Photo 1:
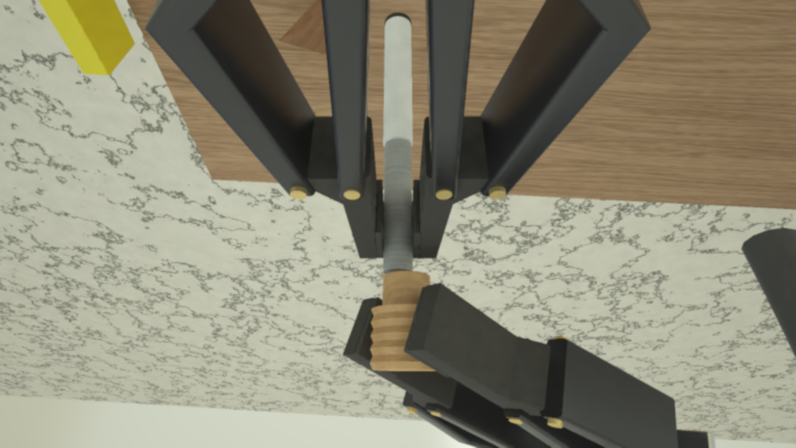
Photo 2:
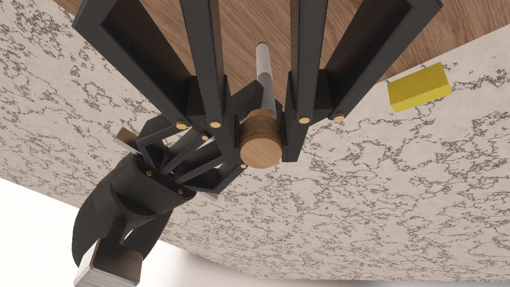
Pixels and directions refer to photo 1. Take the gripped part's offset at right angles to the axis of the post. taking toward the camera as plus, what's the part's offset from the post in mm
+5 mm
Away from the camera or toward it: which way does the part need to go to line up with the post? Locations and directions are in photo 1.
away
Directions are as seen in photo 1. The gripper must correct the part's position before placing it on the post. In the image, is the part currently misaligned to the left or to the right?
To the right
